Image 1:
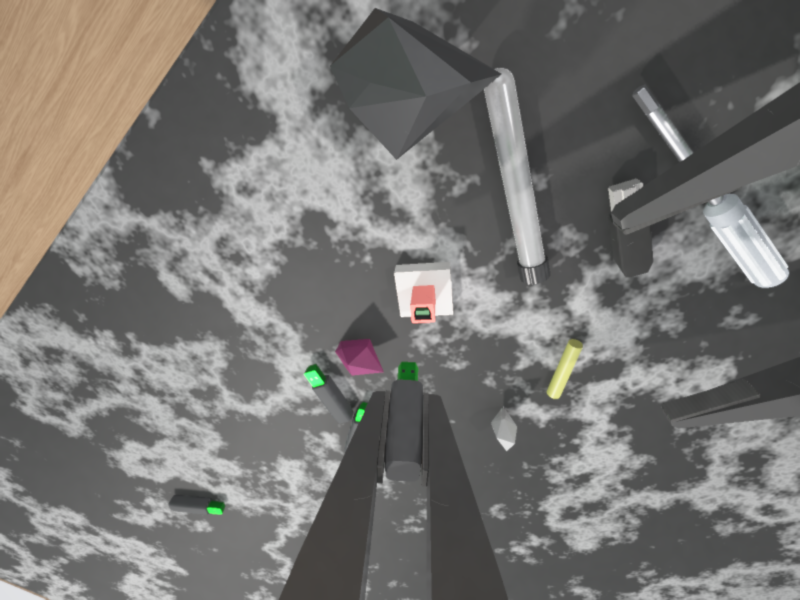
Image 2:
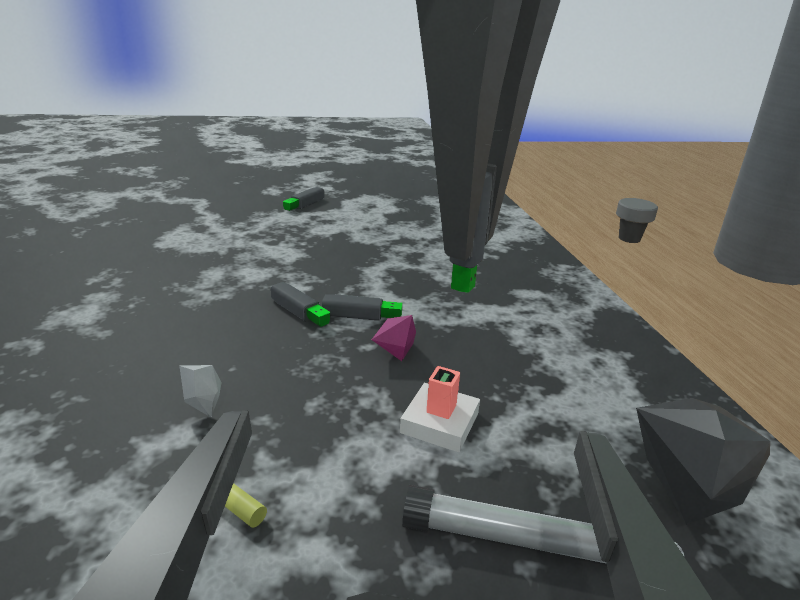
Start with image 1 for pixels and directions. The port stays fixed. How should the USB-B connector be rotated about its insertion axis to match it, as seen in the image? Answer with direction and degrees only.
counterclockwise 9 degrees

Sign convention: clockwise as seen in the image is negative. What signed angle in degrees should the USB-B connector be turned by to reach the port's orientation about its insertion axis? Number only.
9

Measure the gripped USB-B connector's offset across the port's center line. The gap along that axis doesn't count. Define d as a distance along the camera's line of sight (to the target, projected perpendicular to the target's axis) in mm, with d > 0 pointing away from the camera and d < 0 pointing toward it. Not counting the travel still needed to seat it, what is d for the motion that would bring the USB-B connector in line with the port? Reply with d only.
3

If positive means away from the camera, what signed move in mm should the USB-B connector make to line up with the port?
+3 mm

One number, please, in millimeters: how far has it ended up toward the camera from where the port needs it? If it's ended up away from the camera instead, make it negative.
+3 mm

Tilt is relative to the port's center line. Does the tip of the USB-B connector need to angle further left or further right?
Further right

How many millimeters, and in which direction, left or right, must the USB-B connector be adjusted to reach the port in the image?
4 mm, right
